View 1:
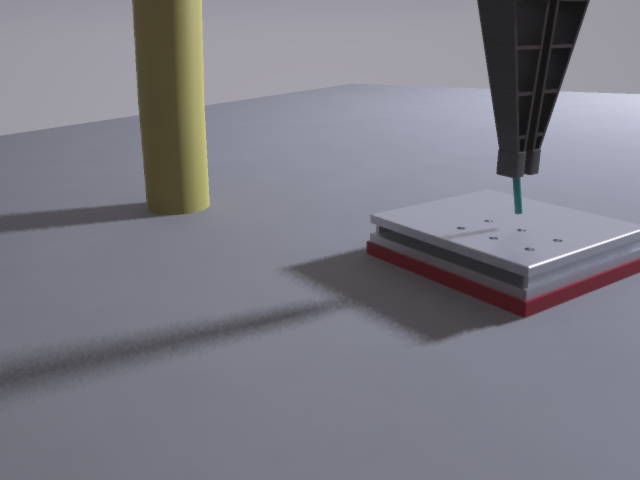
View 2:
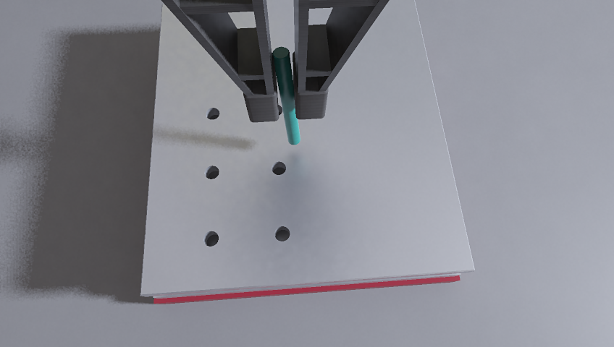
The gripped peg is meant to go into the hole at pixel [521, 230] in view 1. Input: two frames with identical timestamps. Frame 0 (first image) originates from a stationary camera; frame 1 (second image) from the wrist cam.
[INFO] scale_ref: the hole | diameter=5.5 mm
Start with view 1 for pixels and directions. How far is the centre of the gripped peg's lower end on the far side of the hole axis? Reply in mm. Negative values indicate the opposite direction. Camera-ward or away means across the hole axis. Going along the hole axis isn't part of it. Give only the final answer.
9.8
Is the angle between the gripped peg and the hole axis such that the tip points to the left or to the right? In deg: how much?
8 deg right
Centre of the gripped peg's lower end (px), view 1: (518, 213)
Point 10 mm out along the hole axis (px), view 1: (522, 214)
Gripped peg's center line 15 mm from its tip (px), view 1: (517, 189)
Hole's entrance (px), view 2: (278, 168)
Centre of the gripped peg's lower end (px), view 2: (294, 140)
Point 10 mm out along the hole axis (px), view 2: (277, 157)
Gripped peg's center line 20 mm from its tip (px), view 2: (289, 106)
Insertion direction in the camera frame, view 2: [-0.02, 0.35, 0.93]
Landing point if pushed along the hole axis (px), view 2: (294, 148)
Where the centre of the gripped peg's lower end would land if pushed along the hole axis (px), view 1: (517, 225)
